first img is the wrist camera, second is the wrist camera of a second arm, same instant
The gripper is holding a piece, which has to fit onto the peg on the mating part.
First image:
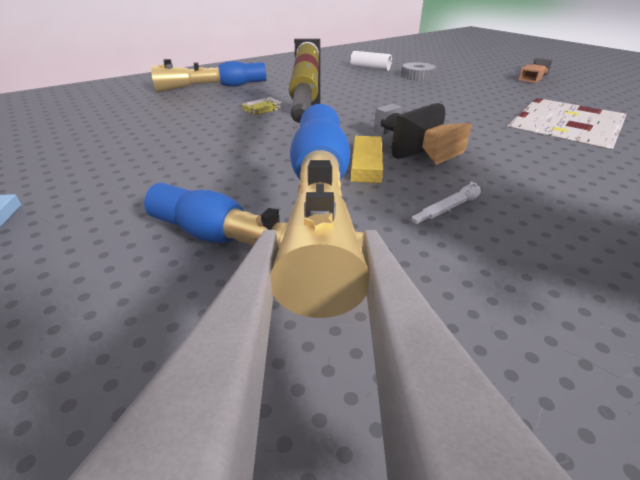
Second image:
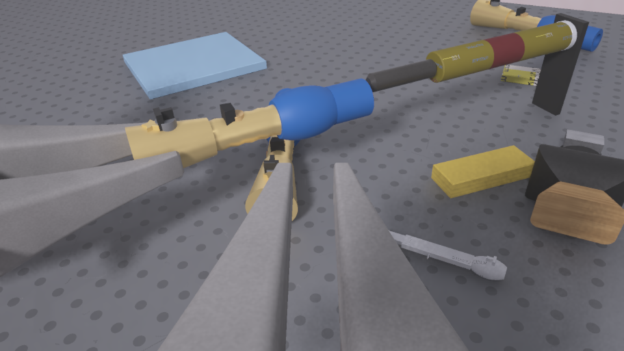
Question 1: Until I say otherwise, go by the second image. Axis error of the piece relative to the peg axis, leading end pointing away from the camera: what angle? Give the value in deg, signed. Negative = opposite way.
0
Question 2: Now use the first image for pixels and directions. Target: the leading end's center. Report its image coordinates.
(319, 123)
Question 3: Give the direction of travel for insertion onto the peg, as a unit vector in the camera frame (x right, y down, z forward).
[0.00, -0.60, 0.80]
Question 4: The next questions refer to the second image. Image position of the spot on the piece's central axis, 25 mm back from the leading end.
(320, 108)
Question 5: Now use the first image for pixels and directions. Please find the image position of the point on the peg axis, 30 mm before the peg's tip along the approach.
(297, 137)
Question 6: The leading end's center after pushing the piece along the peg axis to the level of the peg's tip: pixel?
(319, 117)
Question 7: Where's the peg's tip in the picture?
(300, 114)
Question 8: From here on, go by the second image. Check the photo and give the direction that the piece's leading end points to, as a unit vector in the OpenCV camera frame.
[0.91, -0.28, 0.32]
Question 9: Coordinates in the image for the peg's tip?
(368, 83)
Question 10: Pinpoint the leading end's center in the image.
(364, 97)
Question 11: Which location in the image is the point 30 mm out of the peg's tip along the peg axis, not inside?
(317, 96)
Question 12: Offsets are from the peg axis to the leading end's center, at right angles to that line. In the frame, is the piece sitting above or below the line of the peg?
Below
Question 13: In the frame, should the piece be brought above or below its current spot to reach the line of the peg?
Above
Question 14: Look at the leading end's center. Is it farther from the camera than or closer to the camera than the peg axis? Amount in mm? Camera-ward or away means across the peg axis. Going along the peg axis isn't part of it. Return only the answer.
8 mm closer
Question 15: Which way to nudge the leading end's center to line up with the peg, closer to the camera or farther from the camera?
Farther
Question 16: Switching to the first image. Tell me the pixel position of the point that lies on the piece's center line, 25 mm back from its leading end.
(319, 143)
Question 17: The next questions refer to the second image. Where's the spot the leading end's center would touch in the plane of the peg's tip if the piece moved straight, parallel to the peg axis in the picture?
(378, 93)
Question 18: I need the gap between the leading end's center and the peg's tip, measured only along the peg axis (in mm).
8
